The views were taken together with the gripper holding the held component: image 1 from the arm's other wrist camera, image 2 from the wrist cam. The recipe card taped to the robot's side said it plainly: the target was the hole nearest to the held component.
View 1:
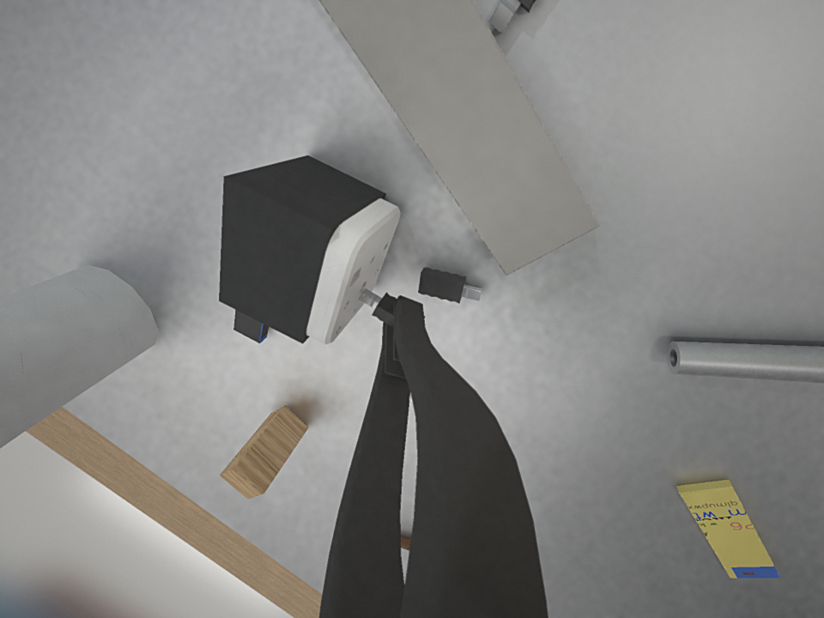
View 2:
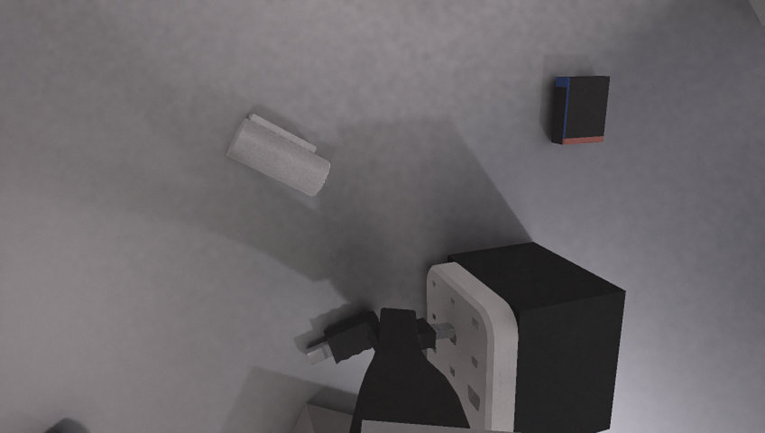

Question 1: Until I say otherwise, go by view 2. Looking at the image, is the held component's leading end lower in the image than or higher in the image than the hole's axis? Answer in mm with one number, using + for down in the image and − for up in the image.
-2.6
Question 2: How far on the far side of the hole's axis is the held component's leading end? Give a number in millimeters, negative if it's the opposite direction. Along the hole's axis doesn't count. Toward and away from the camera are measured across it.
-2.3
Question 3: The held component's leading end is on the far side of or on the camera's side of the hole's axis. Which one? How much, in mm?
camera's side, 2.3 mm
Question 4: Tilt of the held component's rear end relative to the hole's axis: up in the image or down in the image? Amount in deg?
up, 5°
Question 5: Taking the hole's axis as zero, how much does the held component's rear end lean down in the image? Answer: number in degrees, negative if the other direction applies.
-5
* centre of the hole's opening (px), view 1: (363,286)
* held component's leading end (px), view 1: (362,293)
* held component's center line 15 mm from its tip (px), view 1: (390,310)
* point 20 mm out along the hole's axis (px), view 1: (403,306)
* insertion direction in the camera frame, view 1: [-0.89, -0.45, 0.04]
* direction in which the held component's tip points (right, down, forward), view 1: [-0.86, -0.51, -0.02]
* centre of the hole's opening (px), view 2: (452,337)
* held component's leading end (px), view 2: (451,330)
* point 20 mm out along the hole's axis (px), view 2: (401,347)
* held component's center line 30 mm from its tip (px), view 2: (372,338)
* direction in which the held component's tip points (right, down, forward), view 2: [0.95, -0.02, 0.30]
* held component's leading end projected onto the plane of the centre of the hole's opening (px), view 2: (453,329)
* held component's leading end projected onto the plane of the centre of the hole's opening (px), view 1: (360,292)
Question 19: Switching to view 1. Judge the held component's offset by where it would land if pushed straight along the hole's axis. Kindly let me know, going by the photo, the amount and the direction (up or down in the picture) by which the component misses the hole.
Down, 3.1 mm
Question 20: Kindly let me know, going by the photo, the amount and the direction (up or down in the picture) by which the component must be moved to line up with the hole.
Up, 3.1 mm
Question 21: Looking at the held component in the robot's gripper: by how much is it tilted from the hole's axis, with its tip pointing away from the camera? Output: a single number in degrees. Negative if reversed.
-4
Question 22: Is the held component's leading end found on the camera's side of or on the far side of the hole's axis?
far side
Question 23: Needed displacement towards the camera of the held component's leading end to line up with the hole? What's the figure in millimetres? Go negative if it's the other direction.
1.5
